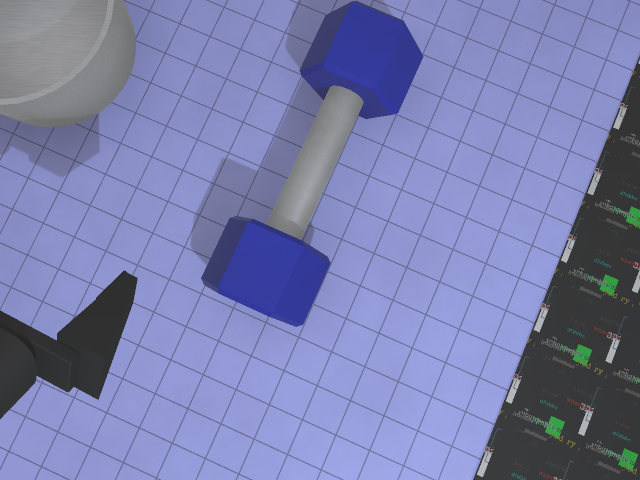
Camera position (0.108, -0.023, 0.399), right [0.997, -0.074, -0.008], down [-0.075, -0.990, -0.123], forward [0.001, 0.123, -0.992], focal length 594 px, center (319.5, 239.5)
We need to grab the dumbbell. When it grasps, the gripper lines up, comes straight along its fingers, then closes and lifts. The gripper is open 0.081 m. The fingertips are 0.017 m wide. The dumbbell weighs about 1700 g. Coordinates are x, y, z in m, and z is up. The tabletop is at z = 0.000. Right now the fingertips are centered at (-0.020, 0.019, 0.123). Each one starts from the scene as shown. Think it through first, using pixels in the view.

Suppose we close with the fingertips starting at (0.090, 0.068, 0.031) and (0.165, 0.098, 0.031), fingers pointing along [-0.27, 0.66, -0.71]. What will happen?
Open fingertips: (286, 171) and (399, 116)
Their height above the table: 0.031 m
Way in: a finger hits the dumbbell at (293, 241).
Answer: A finger hits the dumbbell on the way in.

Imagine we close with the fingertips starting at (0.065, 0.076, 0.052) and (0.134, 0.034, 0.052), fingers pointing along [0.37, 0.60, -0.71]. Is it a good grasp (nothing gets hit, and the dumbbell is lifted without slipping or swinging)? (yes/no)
Open fingertips: (241, 152) and (362, 212)
Their height above the table: 0.052 m
Way in: clear.
Between the pads: nothing. They close 0.006 m to the side of it.
Answer: no
